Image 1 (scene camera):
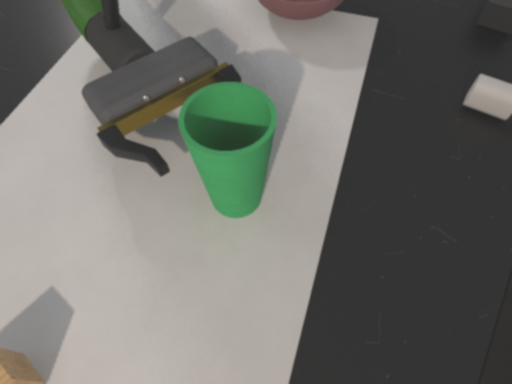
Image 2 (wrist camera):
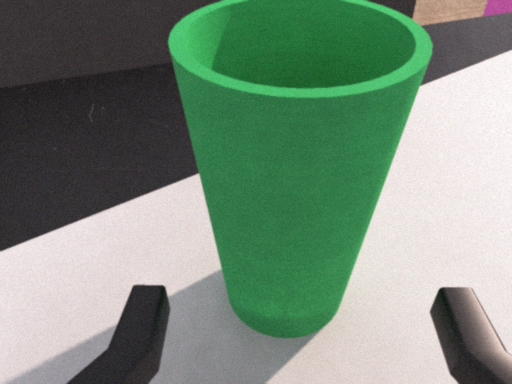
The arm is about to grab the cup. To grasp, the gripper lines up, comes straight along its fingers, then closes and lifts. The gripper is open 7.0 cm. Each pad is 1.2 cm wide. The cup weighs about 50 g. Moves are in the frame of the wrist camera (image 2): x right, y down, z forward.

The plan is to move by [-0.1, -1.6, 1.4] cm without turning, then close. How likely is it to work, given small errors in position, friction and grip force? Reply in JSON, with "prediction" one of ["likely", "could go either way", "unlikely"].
{"prediction": "could go either way"}
